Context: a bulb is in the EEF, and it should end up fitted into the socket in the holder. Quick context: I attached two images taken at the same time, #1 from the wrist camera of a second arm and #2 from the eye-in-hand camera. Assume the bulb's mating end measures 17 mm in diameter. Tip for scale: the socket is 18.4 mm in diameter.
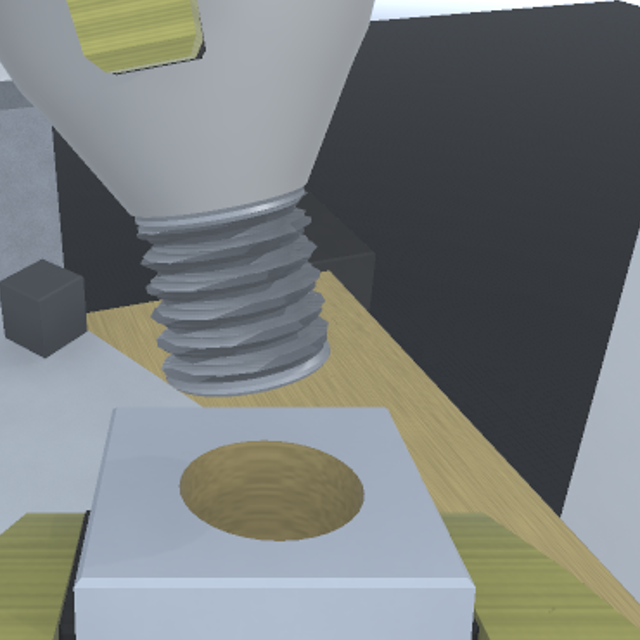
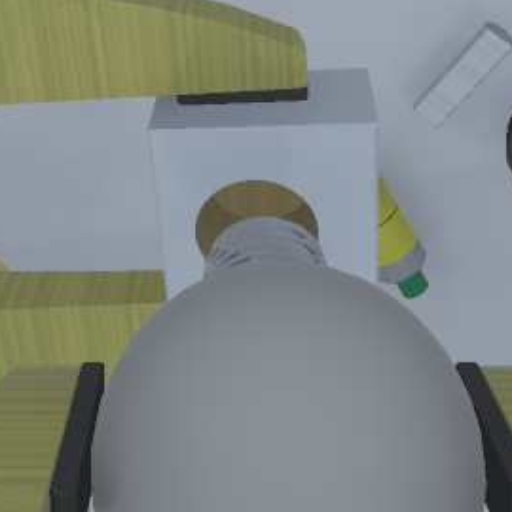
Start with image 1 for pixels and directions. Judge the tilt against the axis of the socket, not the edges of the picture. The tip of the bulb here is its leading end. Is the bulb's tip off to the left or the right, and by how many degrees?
The right, 11°
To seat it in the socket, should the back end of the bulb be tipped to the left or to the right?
right
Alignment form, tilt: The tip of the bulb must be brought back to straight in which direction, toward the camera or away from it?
The tip must be brought back 4° away from the camera.
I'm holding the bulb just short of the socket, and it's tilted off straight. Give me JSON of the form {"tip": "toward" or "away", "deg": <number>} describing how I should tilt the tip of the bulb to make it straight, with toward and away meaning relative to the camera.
{"tip": "away", "deg": 4}
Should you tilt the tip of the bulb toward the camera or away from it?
away
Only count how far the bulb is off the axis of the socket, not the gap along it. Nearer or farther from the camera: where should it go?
nearer
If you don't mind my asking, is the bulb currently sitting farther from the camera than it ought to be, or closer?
farther
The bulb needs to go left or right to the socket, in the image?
Right
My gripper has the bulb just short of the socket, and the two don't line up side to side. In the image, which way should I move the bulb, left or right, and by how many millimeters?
Right, 2.5 mm
